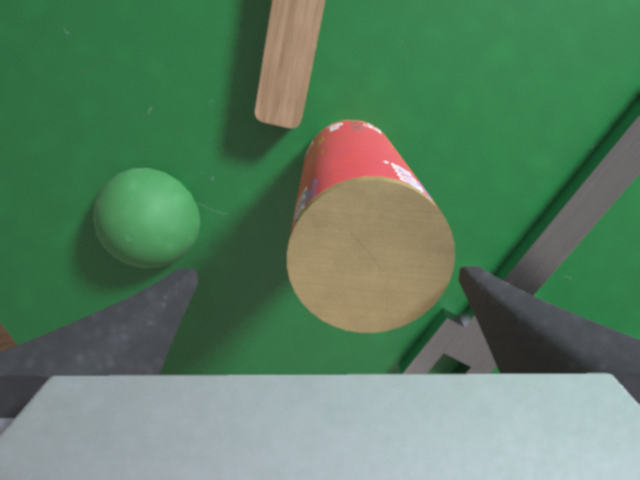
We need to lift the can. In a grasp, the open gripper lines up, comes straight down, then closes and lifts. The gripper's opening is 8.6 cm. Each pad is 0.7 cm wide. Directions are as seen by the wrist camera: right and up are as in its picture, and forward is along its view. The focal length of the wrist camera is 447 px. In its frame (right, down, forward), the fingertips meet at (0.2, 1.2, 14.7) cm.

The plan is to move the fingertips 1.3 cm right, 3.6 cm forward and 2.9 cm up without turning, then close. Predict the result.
It's held firmly, and lifts cleanly.

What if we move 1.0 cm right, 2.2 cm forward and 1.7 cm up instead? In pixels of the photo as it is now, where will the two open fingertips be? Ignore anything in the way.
(238, 225) and (466, 223)

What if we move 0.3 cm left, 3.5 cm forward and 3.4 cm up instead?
(214, 186) and (425, 183)

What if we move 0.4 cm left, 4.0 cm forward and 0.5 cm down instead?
(214, 279) and (419, 277)

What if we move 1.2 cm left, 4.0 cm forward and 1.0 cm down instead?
(194, 292) and (399, 290)

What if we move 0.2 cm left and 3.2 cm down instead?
(190, 372) and (451, 371)

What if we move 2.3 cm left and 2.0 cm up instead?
(128, 214) and (389, 212)

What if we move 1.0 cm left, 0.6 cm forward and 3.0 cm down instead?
(172, 362) and (423, 360)
